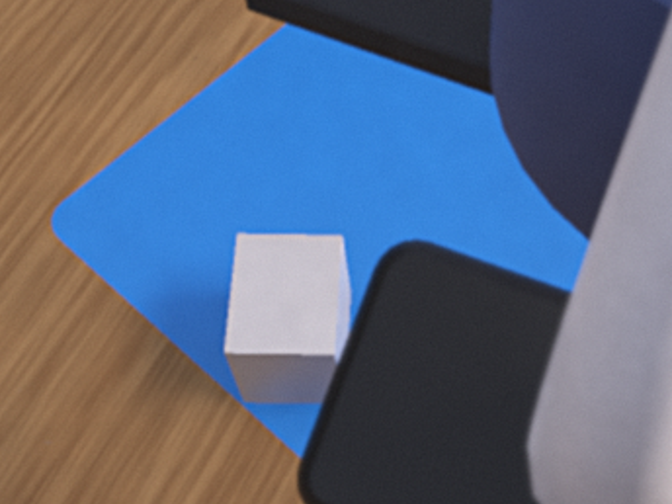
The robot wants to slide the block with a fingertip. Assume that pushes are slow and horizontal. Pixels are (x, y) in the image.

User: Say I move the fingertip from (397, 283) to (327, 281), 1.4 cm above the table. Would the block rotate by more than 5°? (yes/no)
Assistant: yes
